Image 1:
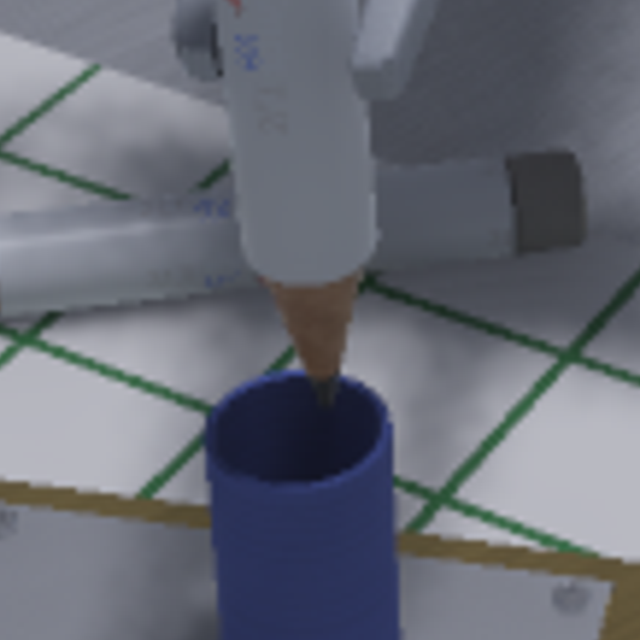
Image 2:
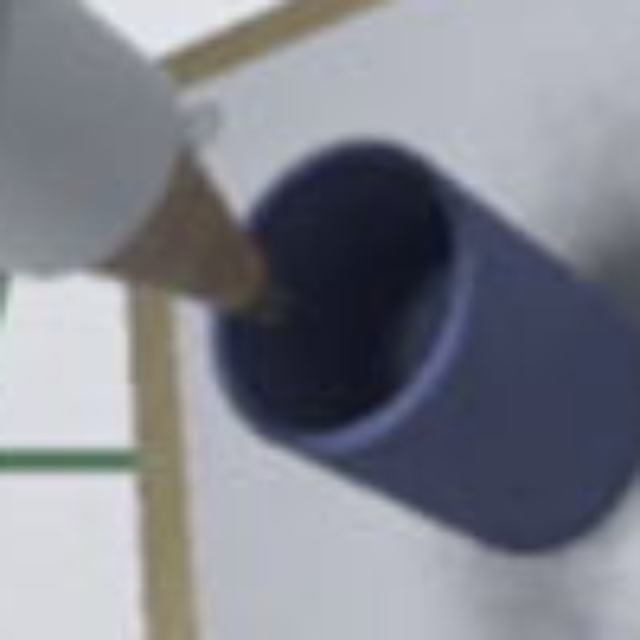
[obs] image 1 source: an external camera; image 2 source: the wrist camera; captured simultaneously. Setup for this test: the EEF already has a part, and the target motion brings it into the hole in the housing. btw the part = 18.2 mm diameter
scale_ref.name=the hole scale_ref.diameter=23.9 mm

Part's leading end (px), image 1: (326, 403)
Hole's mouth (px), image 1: (297, 428)
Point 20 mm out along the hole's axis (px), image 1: (290, 317)
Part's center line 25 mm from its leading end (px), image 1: (313, 273)
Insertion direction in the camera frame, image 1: [-0.01, 0.84, 0.55]
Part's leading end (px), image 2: (280, 311)
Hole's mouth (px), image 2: (337, 288)
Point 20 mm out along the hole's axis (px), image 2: (222, 217)
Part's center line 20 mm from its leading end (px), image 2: (157, 219)
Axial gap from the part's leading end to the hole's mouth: 4 mm
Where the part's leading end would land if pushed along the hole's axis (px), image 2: (301, 323)
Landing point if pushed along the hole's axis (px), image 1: (327, 424)
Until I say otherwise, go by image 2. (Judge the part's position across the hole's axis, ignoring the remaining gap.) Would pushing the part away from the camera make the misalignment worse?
Yes
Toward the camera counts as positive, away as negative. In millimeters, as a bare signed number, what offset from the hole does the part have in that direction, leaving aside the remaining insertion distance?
-2
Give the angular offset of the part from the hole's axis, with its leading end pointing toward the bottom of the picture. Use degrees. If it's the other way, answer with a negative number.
+3.9
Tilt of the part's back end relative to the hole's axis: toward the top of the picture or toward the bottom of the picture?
Up
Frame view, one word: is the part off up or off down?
down
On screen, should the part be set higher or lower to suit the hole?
higher
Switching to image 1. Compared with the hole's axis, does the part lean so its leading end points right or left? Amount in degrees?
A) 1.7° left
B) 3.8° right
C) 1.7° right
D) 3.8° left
C
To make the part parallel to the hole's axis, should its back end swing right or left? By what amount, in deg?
1.7° right
